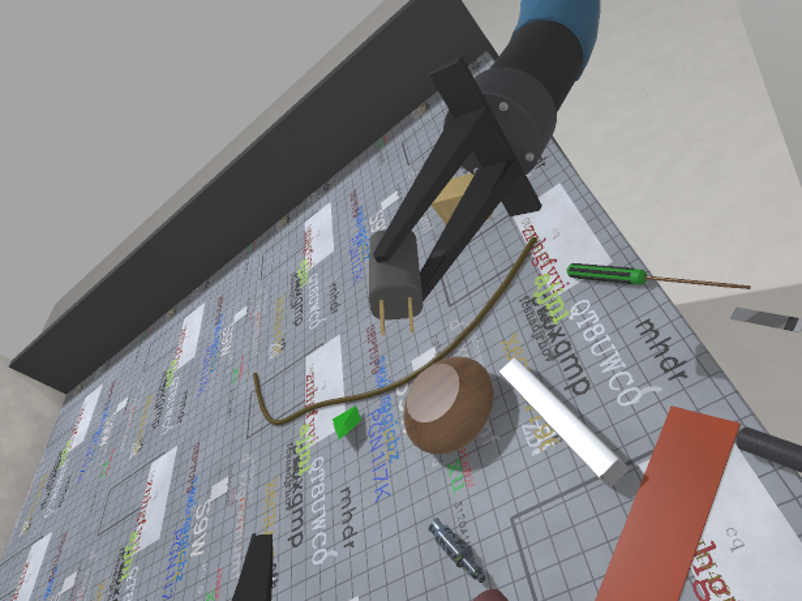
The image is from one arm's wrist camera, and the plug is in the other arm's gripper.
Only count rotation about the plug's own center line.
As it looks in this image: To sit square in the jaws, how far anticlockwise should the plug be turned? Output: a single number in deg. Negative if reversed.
26.4
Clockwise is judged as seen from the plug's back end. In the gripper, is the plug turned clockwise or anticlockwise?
Anticlockwise
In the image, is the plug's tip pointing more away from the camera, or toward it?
Toward
